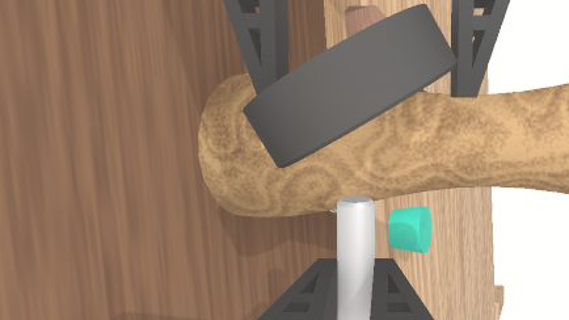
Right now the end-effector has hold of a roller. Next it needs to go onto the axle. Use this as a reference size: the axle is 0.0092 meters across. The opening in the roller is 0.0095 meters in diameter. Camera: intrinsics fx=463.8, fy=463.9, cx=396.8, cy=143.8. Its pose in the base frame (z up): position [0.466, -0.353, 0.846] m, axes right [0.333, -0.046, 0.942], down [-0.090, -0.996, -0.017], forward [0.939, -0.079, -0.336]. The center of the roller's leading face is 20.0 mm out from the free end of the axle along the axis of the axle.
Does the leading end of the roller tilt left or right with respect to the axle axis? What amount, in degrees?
Right, 30°
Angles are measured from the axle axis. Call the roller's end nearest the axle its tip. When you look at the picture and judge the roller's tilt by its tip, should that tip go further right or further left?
The tip should go further left.
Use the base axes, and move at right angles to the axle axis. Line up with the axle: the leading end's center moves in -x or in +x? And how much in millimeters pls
-x, 4 mm
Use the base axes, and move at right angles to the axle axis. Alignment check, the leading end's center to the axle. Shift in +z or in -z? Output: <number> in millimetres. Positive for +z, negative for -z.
-2
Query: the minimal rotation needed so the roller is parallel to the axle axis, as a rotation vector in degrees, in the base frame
[28, 1, -11]
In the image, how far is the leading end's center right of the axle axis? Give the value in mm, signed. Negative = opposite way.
3
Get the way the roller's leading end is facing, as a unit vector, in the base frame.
[0.20, -0.89, 0.42]
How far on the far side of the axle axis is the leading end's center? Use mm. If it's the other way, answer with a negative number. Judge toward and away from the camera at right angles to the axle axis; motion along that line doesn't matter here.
3
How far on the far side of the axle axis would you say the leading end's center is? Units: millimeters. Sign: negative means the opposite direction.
3
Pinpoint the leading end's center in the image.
(369, 116)
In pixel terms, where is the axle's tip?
(355, 199)
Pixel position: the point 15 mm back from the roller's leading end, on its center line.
(337, 62)
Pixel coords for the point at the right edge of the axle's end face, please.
(370, 199)
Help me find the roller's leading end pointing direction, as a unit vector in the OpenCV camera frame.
[0.50, 0.86, 0.12]
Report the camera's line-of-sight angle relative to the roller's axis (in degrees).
88°
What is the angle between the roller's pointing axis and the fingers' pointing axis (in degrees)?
30°
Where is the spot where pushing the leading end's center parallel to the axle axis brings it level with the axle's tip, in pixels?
(369, 196)
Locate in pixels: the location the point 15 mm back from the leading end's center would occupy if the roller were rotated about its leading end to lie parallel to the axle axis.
(369, 53)
